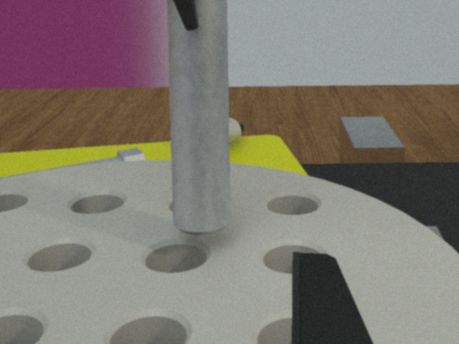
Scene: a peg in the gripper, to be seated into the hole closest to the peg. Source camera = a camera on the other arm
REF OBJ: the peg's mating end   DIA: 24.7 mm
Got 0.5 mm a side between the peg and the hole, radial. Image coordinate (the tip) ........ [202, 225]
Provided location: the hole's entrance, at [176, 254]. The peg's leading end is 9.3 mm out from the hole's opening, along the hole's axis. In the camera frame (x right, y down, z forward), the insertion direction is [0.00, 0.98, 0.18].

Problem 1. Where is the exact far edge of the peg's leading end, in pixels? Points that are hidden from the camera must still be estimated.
[201, 216]
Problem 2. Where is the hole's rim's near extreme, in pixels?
[175, 270]
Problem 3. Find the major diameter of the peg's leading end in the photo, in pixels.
48 px
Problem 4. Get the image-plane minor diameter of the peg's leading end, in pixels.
19 px
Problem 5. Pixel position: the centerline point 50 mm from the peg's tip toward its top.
[199, 111]
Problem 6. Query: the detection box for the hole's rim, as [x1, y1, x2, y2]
[145, 240, 206, 270]
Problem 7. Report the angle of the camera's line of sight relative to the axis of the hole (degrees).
62 degrees
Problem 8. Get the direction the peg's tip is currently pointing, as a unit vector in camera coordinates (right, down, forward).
[0.01, 0.99, 0.12]
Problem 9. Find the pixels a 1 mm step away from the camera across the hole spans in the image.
1.2
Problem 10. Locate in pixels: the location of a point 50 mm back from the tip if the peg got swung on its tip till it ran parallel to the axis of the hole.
[199, 112]
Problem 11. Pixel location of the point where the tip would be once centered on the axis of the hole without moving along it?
[175, 234]
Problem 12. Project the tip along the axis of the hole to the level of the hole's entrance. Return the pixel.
[202, 245]
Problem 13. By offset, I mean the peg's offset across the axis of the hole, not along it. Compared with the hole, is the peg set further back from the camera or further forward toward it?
Further back
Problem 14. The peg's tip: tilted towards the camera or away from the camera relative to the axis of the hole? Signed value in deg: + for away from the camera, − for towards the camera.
-3
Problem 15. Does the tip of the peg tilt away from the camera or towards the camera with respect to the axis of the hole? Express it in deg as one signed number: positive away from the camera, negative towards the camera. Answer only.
-3
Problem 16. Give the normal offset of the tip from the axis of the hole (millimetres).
13.2 mm
